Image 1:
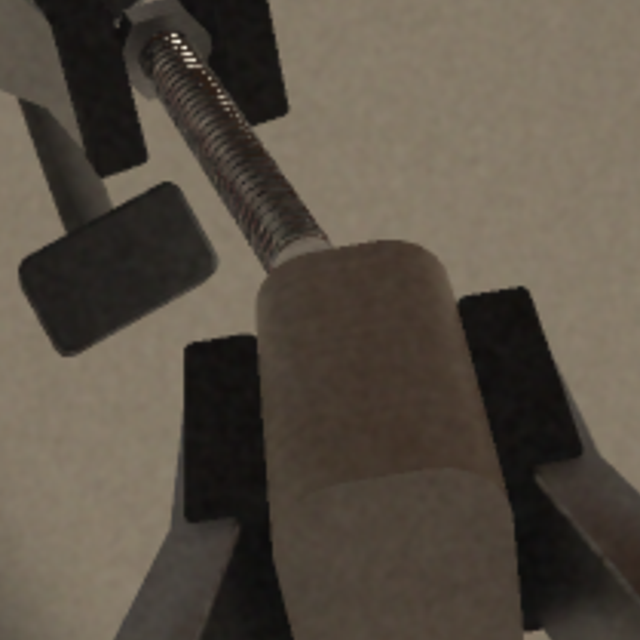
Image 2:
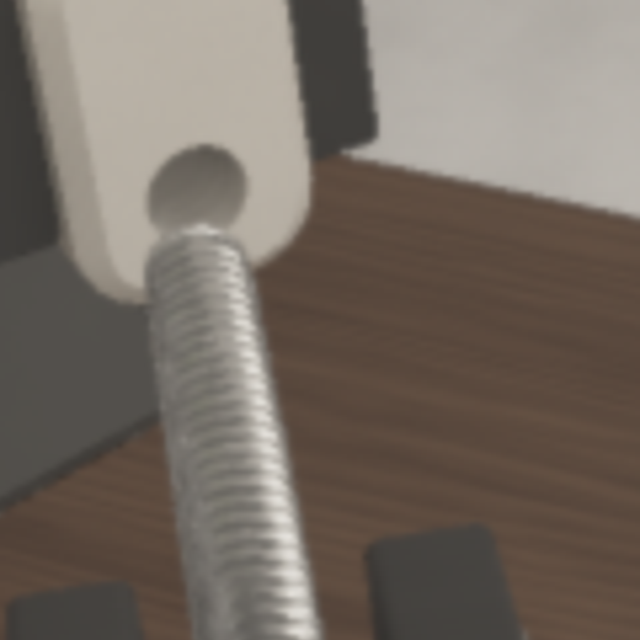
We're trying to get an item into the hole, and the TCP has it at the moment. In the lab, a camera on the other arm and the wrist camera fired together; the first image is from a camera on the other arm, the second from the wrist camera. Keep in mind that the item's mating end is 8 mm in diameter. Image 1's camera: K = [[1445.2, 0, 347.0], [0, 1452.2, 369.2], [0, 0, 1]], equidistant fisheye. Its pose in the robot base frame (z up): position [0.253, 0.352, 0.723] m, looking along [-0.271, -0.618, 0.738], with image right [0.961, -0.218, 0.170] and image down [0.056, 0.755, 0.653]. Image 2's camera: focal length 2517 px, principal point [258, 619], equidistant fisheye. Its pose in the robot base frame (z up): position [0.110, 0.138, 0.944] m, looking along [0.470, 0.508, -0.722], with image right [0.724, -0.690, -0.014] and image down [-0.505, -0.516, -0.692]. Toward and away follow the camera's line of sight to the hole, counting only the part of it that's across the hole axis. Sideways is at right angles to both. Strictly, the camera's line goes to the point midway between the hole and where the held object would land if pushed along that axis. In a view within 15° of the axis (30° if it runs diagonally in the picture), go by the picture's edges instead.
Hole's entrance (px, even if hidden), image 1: [353, 311]
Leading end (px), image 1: [303, 264]
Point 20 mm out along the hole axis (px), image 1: [336, 212]
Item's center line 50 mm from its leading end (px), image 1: [165, 55]
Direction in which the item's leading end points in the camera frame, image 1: [0.40, 0.62, -0.68]
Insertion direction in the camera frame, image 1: [0.09, 0.60, -0.80]
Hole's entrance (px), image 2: [197, 195]
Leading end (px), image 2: [195, 266]
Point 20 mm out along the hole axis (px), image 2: [302, 304]
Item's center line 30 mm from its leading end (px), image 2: [242, 545]
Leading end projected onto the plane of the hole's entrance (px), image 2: [141, 206]
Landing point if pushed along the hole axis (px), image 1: [310, 323]
